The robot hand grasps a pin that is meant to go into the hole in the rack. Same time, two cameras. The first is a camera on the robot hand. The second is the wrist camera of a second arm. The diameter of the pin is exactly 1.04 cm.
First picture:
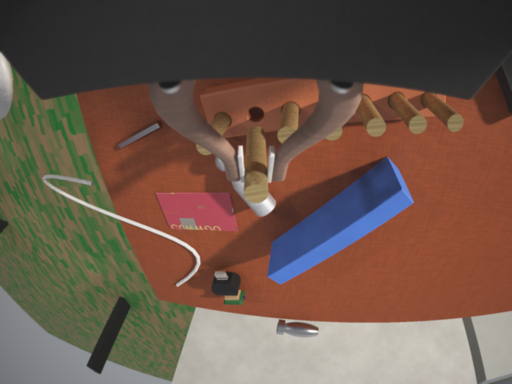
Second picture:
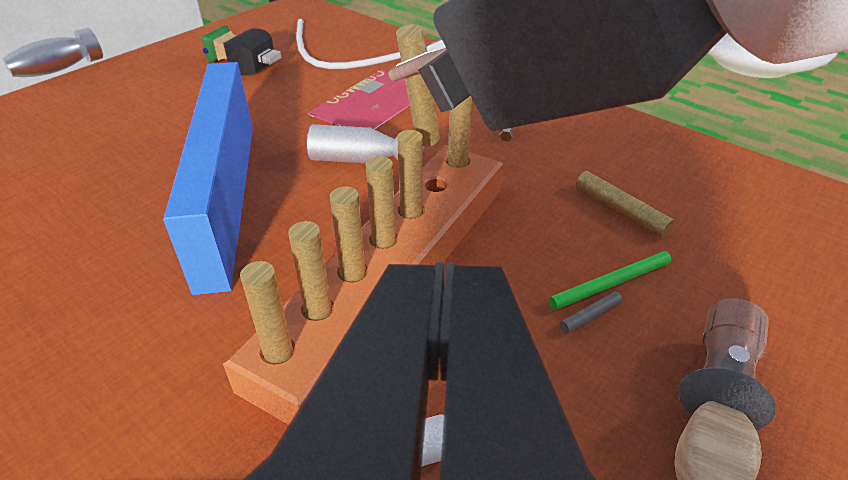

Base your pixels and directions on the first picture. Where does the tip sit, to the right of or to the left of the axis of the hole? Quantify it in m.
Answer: Right, 0.0045 m
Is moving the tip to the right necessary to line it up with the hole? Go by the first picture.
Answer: No
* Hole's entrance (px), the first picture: (255, 115)
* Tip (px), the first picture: (256, 134)
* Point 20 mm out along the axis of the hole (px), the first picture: (250, 127)
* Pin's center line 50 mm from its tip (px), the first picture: (256, 191)
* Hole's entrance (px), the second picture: (435, 184)
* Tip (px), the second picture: (428, 139)
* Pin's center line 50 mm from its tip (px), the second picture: (409, 35)
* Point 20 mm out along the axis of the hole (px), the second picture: (436, 148)
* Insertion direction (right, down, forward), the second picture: [0.00, 0.75, 0.67]
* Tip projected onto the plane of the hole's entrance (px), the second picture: (427, 186)
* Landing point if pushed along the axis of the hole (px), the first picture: (262, 117)
